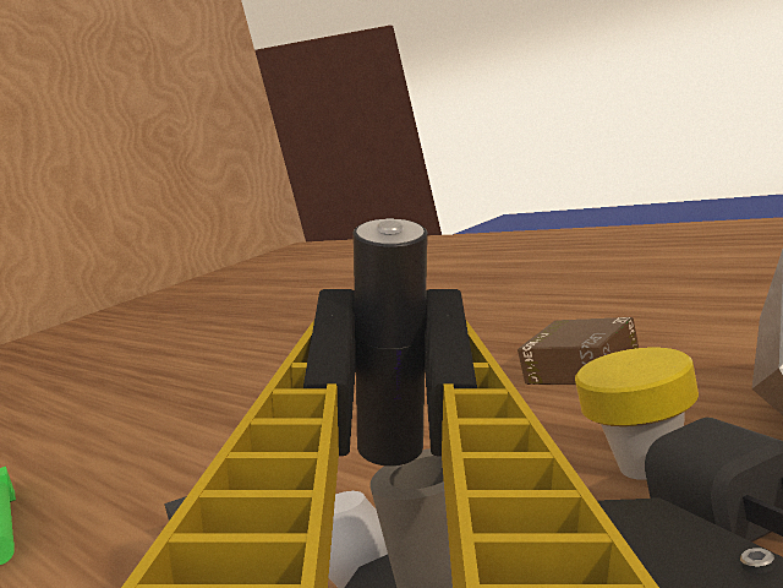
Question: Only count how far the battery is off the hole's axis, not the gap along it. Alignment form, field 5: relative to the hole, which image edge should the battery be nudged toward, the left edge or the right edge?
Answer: Right edge
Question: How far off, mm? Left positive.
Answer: 5.9 mm
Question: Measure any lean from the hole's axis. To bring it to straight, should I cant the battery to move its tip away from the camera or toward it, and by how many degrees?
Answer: Tip toward the camera, 14°
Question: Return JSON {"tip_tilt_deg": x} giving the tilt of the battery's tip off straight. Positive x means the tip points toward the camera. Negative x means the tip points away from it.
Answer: {"tip_tilt_deg": -14}
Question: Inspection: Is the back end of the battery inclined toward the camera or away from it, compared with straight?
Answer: The back end is inclined 14° toward the camera.
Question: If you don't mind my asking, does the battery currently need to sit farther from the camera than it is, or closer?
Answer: closer
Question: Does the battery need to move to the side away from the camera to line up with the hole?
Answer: No
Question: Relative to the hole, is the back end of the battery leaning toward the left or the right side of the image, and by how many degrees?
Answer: Toward the right side, 12 degrees
